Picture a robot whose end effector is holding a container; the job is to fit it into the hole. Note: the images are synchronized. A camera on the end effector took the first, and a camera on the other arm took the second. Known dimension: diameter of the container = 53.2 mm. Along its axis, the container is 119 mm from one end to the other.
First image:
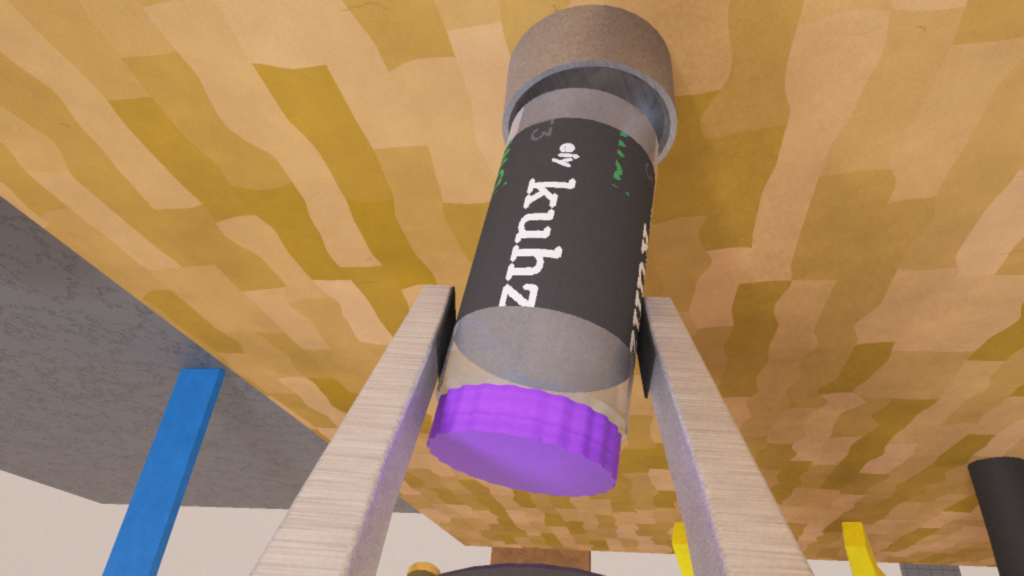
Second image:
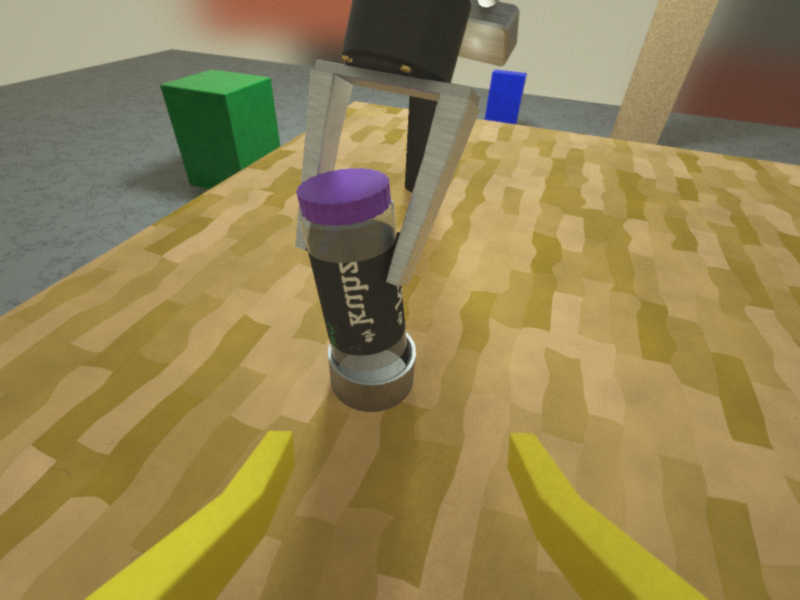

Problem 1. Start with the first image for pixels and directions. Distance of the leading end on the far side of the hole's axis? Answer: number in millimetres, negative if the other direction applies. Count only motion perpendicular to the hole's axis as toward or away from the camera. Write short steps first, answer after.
The first image: leading end at (583, 143), hole at (588, 133)
The second image: leading end at (369, 345), hole at (372, 350)
Let g be the gap along the axis, d the offset away from the first image's camera, and s the offset to the right in the first image
s ≈ -1.7 mm
In the first image it looks 3.6 mm out along the axis: 0.69 g + 0.72 d = 3.6
In the second image it looks 3.3 mm out along the axis: 0.68 g - 0.64 d - 0.34 s = 3.3
Solving: g = 4.6 mm, d = 0.6 mm
So: 0.6
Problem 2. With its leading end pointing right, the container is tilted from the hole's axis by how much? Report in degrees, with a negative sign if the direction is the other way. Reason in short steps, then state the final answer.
Leading end at (583, 143)
50 mm back along its center line: (561, 255)
If it were straight, that would be at (582, 257)
The difference has a component of 20.8 px left
At about 3.15 px/mm, that's 20.8 / 3.15 = 6.6 mm
Its rear end leans asin(6.6 / 50) = 8° that way, so its leading end points right
So: 8
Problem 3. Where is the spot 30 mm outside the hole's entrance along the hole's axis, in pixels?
(587, 196)
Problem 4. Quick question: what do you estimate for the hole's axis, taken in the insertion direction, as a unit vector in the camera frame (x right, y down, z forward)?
[0.07, -0.85, 0.53]
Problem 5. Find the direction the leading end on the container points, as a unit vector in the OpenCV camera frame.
[0.20, -0.84, 0.51]
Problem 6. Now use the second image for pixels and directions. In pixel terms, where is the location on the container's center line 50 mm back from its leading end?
(360, 288)
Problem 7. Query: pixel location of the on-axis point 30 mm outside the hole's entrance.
(371, 319)
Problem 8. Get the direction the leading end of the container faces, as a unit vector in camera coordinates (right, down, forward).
[0.08, 0.80, 0.59]
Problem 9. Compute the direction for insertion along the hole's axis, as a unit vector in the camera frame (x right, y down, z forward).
[-0.04, 0.77, 0.64]
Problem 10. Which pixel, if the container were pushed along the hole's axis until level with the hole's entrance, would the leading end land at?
(369, 350)
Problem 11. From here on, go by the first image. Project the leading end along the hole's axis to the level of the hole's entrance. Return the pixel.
(583, 134)
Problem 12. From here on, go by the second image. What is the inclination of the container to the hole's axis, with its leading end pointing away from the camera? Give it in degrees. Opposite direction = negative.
-4
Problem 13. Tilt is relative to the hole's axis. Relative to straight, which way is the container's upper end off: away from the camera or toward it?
Its upper end is off away from the camera.
